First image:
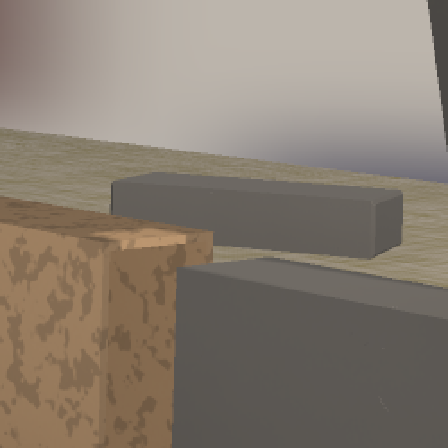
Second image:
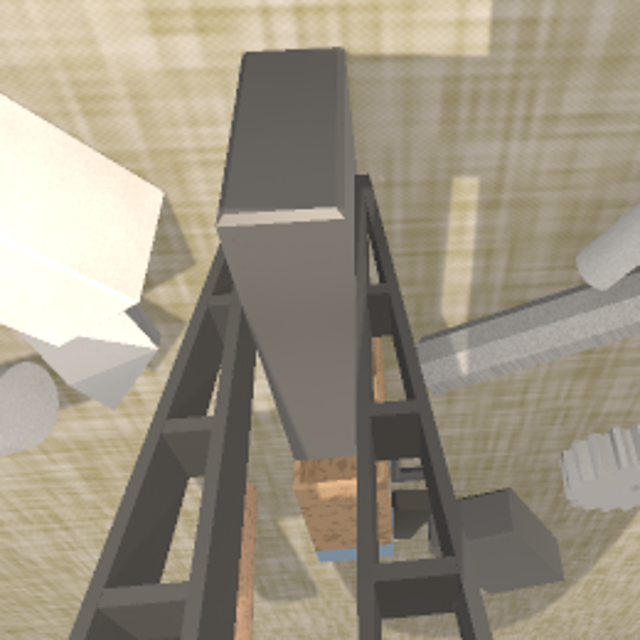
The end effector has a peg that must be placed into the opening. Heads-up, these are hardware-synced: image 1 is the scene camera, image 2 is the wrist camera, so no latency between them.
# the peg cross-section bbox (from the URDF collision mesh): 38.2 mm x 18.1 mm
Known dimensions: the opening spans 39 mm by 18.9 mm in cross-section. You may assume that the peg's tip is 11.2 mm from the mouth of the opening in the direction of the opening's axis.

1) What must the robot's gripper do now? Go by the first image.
It's lined up and straight, so guide it straight in.
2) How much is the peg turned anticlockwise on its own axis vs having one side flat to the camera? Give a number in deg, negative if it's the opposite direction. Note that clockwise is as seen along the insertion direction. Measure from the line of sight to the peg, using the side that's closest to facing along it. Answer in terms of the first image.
18
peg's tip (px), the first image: (214, 402)
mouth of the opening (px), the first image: (156, 385)
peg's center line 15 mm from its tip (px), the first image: (299, 425)
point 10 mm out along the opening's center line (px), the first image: (208, 399)
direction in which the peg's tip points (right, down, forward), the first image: [-0.64, -0.02, 0.77]
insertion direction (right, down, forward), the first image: [-0.63, -0.03, 0.77]
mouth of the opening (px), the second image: (340, 399)
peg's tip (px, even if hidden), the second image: (336, 378)
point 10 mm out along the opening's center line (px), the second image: (336, 380)
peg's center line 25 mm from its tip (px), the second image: (326, 325)
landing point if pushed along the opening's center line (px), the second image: (340, 398)
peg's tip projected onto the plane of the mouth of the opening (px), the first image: (155, 386)
